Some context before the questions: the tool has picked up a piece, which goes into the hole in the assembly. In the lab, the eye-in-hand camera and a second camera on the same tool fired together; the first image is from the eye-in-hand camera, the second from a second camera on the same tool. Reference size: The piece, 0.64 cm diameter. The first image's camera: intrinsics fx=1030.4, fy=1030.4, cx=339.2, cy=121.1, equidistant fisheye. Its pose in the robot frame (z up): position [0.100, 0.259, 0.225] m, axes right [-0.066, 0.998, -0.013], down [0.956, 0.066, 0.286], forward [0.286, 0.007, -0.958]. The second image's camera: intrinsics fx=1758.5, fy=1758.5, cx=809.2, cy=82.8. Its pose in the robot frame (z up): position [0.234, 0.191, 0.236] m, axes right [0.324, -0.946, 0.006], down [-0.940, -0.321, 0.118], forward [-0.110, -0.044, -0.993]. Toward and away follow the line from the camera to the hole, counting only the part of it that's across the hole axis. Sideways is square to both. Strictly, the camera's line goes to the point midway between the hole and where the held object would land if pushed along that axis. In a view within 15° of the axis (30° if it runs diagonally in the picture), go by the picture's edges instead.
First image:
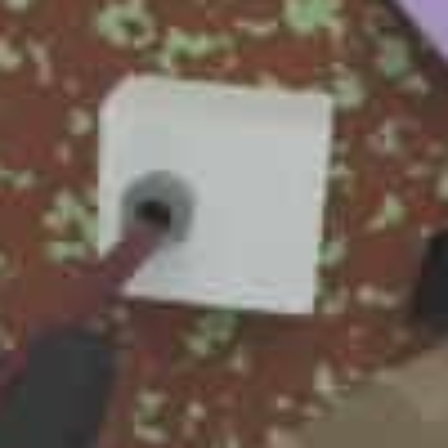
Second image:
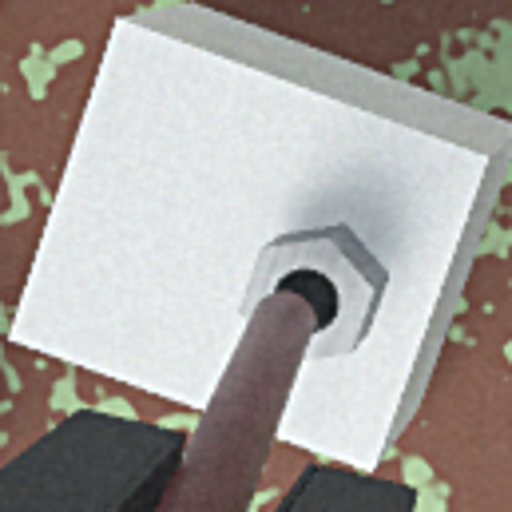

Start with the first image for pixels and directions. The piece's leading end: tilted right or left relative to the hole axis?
Right
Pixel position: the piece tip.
(144, 237)
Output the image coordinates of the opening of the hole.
(153, 218)
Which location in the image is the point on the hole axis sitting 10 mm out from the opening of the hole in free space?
(143, 239)
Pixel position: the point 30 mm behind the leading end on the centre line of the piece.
(76, 311)
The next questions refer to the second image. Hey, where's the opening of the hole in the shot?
(306, 301)
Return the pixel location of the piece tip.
(283, 321)
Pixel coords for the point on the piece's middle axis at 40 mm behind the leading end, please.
(221, 466)
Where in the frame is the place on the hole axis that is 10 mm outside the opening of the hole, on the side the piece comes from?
(278, 324)
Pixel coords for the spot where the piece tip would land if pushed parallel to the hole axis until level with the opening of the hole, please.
(307, 300)
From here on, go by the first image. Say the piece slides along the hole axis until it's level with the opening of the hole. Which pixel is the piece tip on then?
(153, 218)
